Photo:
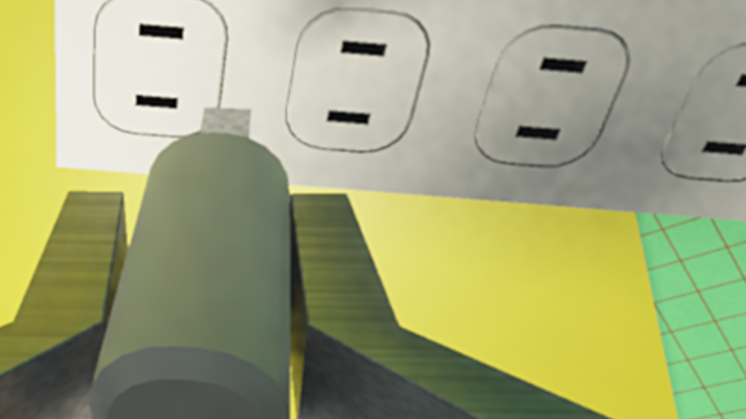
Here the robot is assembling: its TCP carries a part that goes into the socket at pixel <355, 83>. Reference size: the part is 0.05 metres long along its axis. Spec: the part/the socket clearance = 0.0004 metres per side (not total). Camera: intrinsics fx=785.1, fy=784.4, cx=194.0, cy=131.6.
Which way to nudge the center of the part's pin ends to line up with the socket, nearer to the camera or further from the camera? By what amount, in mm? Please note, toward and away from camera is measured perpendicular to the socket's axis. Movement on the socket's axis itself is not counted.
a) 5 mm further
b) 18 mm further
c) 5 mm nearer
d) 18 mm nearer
a
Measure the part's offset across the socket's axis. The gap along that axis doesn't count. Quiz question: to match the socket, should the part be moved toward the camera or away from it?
Away from it
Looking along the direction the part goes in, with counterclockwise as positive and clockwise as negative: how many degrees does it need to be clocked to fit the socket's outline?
-5°
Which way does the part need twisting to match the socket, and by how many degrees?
Clockwise, 5°
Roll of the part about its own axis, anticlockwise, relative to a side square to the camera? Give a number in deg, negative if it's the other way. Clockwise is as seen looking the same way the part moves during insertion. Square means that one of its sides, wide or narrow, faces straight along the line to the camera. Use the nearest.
+5
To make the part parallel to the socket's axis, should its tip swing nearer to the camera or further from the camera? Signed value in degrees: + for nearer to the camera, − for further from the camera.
+1
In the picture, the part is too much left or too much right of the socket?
Too much left
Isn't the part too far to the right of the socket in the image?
No
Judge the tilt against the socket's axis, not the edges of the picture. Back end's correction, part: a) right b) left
a
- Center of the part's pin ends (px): [227, 151]
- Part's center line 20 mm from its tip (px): [215, 243]
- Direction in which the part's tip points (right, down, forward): [0.10, -0.52, 0.85]
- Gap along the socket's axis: 21 mm
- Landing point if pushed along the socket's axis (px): [225, 78]
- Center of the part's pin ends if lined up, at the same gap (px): [379, 157]
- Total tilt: 5°
